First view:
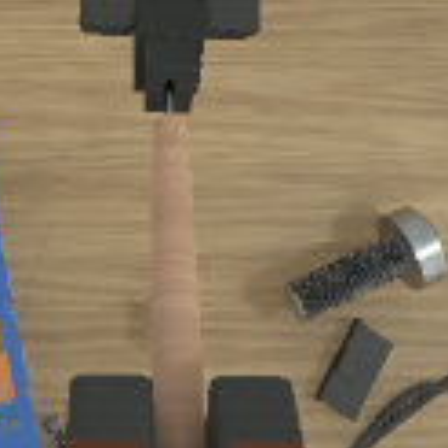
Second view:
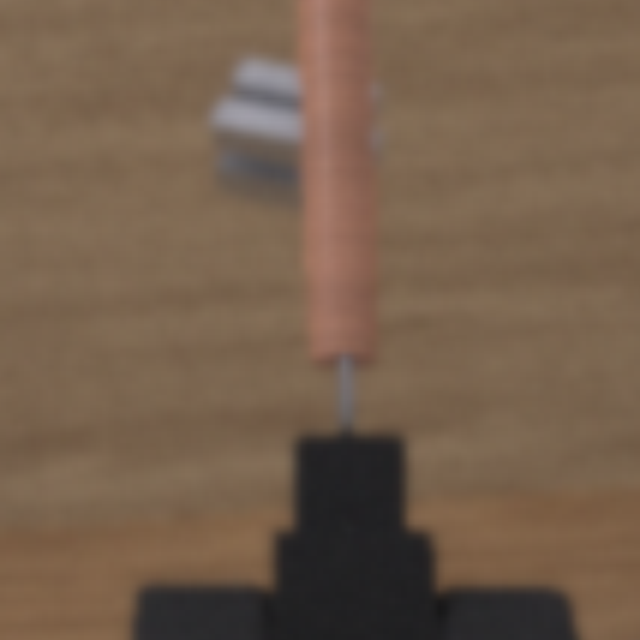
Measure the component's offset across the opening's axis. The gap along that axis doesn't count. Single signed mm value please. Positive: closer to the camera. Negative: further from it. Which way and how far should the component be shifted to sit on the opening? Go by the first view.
1.2
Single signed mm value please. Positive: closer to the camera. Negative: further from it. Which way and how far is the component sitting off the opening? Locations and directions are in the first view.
-1.2
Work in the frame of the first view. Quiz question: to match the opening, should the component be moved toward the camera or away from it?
Toward it
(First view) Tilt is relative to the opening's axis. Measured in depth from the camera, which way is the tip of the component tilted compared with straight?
Toward the camera
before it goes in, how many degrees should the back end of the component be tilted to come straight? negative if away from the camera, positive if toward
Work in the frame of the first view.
+6°
